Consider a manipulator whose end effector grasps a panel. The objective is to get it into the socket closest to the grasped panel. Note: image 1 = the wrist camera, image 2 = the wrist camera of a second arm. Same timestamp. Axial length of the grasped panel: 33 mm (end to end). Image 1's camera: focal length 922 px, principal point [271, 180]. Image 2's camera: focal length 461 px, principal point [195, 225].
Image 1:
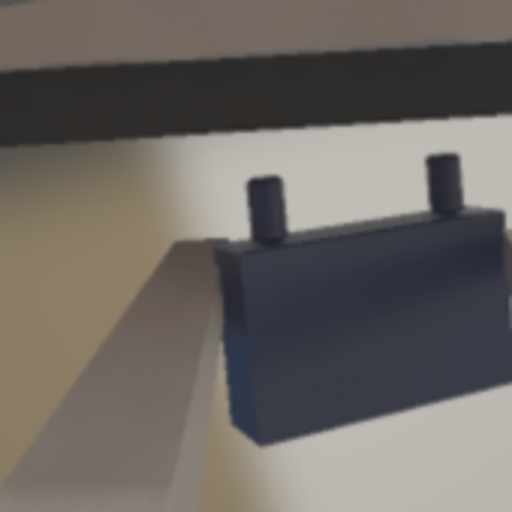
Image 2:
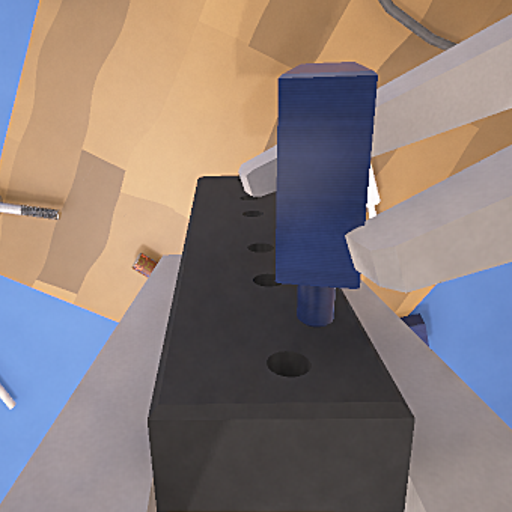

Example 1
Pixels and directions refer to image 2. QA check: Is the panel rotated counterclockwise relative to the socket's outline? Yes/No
No
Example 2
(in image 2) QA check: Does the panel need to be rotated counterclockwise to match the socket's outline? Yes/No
Yes
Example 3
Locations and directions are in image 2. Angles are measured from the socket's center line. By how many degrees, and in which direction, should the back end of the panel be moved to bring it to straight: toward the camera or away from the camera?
2°, away from the camera
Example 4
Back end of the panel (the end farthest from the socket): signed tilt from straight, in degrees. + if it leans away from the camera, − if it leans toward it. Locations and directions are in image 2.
-2°
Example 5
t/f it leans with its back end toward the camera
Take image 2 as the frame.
true
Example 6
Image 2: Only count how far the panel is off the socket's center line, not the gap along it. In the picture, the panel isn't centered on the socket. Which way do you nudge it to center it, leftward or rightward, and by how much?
Leftward, 6 mm
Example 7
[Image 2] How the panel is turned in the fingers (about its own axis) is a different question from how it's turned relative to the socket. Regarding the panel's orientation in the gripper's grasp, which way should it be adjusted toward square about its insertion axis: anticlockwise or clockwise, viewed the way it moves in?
Anticlockwise
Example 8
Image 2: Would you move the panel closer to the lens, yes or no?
Yes
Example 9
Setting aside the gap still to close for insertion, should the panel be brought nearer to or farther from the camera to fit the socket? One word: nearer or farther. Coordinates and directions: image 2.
nearer
